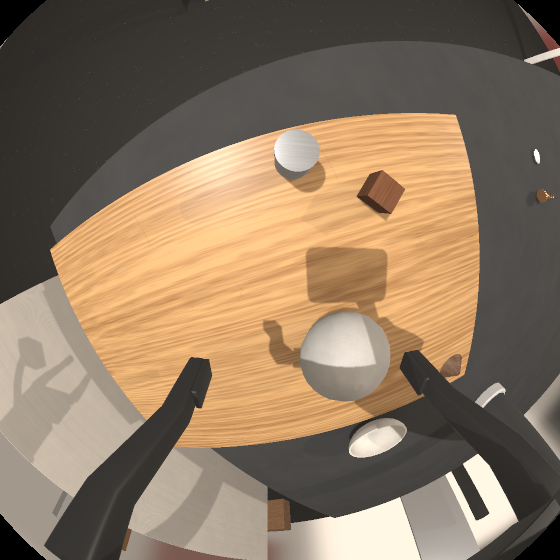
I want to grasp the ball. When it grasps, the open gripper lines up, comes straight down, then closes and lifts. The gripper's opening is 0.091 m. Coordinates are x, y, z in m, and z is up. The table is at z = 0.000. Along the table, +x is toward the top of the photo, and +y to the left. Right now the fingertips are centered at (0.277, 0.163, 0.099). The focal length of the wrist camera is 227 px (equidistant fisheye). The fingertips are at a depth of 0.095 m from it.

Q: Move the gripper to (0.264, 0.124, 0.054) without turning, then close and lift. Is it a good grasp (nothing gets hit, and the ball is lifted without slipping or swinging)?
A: No

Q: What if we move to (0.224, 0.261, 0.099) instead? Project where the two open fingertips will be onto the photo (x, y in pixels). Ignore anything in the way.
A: (99, 405) and (216, 431)

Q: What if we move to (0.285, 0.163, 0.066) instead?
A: (222, 318) and (379, 316)

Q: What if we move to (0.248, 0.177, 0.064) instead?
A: (210, 365) and (349, 364)

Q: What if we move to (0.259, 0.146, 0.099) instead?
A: (251, 396) and (418, 381)

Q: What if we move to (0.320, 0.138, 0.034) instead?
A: (269, 245) and (399, 249)

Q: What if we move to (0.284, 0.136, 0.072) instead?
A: (271, 325) and (420, 319)

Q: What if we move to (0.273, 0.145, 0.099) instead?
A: (253, 375) and (427, 361)

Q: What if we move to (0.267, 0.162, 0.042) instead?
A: (234, 325) and (363, 323)
